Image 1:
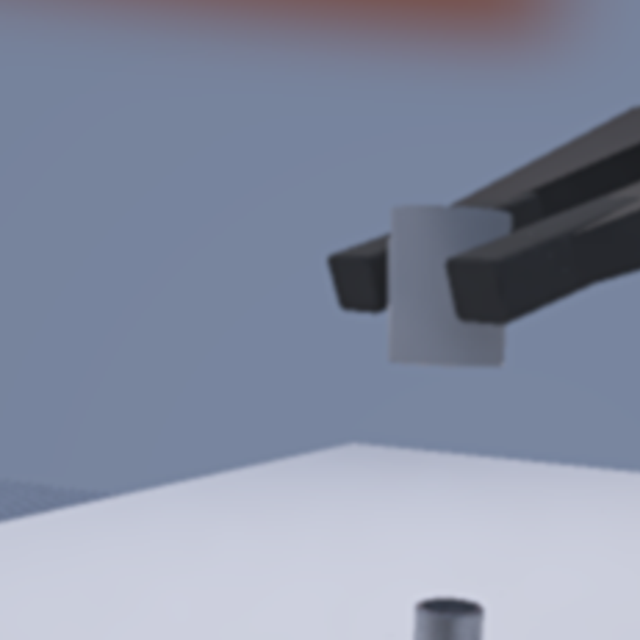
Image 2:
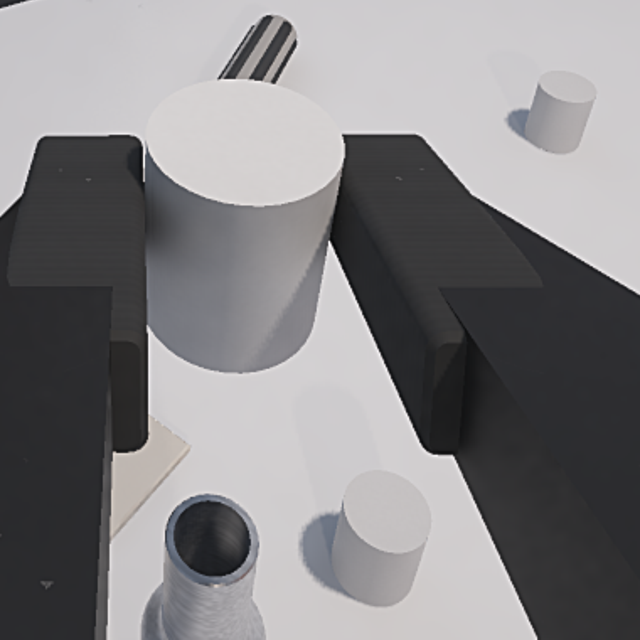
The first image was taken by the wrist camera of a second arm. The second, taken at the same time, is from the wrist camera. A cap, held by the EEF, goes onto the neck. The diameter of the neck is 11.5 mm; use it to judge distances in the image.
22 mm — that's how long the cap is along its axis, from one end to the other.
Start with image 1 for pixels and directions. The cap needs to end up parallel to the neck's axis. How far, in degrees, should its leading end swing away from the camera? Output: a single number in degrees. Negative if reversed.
0
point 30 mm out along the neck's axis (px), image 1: [459, 422]
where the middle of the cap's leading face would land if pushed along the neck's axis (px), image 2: [209, 510]
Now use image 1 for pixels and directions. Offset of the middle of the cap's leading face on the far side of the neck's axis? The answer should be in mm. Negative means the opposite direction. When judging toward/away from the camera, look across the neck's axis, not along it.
-2
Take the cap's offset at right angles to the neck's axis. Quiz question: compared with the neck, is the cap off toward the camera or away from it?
Toward it
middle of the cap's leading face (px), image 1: [445, 363]
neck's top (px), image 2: [211, 537]
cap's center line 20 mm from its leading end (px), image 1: [450, 226]
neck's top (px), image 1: [449, 606]
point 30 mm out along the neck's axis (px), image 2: [225, 384]
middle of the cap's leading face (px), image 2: [227, 302]
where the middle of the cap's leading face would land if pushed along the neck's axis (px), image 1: [434, 609]
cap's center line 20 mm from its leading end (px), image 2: [242, 153]
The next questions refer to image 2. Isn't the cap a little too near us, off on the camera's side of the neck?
No
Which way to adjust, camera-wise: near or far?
Near.
